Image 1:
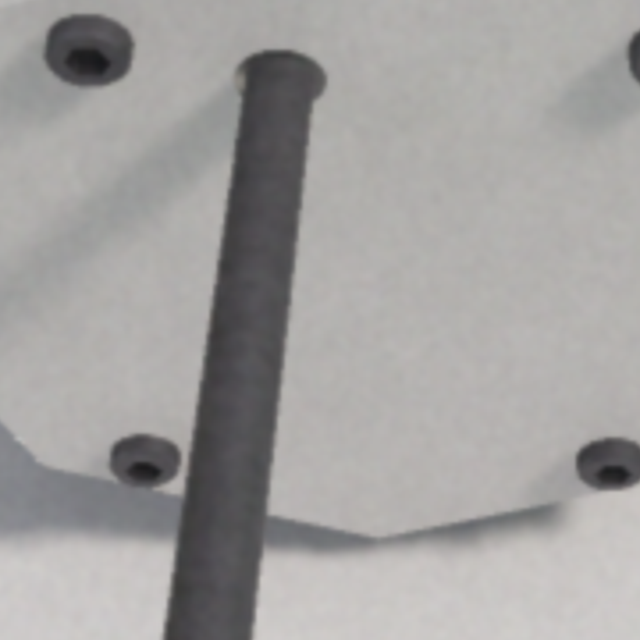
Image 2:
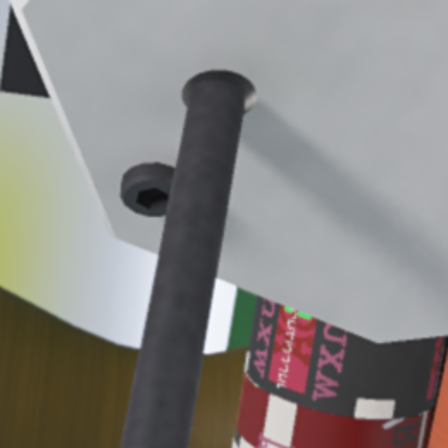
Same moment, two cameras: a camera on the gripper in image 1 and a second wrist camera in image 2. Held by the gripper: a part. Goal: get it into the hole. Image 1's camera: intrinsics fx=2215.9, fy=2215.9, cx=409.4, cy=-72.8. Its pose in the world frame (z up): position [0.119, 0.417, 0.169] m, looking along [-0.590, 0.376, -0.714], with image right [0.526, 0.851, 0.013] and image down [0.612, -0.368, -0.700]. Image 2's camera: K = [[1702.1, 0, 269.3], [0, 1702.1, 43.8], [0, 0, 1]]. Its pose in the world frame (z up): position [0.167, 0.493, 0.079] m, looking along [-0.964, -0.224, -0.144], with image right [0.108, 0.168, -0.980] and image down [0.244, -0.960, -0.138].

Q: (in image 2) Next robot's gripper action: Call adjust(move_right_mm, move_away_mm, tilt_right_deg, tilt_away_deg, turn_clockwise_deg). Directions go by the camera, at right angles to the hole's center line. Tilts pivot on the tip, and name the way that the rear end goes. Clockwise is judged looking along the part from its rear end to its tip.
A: adjust(0.1, 0.0, 7, -2, 0)
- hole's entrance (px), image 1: (280, 80)
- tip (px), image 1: (279, 83)
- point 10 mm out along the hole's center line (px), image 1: (273, 207)
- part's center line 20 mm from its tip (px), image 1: (247, 329)
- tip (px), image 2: (217, 99)
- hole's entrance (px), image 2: (219, 95)
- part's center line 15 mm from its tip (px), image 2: (189, 253)
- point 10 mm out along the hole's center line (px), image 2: (216, 194)
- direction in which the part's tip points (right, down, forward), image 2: [0.11, -0.72, 0.68]
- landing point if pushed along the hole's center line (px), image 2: (217, 95)
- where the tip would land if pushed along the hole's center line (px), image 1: (279, 78)
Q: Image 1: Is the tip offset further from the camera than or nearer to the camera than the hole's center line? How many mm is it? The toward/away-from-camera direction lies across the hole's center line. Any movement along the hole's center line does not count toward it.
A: 0.1 mm nearer
